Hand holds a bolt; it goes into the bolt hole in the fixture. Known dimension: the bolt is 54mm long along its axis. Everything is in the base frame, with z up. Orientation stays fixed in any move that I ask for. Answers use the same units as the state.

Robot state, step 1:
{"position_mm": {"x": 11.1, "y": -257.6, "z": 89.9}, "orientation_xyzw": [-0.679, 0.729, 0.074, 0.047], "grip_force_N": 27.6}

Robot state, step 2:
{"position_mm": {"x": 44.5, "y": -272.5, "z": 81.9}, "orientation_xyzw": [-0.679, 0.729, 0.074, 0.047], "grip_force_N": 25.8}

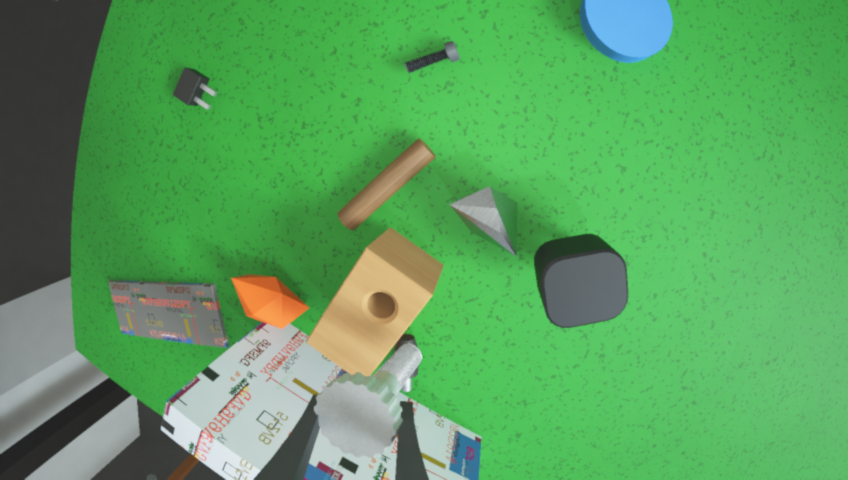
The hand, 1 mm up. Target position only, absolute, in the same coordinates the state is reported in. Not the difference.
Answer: {"x": 44.5, "y": -272.5, "z": 82.9}
